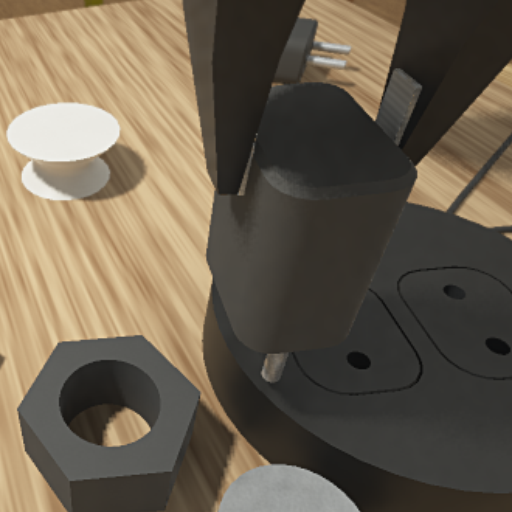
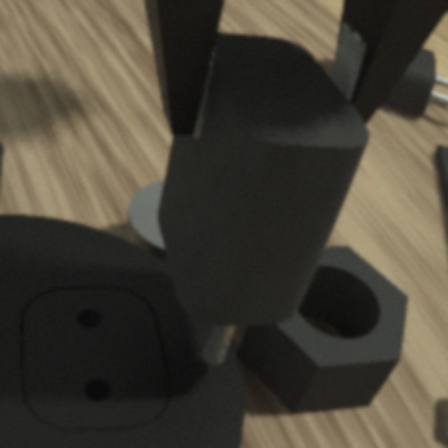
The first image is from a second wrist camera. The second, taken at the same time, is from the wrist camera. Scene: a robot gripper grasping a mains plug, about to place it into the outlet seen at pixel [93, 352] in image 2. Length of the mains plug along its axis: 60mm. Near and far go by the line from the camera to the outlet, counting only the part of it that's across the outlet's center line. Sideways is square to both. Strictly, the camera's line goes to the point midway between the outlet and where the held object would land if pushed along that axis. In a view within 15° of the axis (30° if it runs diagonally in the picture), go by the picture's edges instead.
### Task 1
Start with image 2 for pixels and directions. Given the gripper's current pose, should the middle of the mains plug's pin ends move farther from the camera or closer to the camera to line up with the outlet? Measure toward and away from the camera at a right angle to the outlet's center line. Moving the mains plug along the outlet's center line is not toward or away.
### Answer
Closer
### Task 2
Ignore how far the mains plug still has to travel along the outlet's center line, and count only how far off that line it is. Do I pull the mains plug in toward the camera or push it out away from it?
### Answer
Pull it in toward the camera, 11.6 mm.
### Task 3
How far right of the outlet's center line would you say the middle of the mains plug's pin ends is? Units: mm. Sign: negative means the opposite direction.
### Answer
21.8
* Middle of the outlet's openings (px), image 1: (342, 331)
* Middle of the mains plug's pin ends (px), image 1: (257, 344)
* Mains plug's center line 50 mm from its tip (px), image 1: (302, 176)
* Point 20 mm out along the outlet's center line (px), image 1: (367, 275)
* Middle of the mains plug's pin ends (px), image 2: (203, 323)
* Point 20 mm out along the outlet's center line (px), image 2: (101, 289)
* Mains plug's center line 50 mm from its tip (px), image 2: (263, 129)
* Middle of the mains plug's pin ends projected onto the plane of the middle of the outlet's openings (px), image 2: (200, 333)
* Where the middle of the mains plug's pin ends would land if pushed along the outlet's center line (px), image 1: (255, 352)
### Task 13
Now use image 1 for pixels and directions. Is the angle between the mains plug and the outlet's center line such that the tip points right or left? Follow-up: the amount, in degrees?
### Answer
Right, 1°
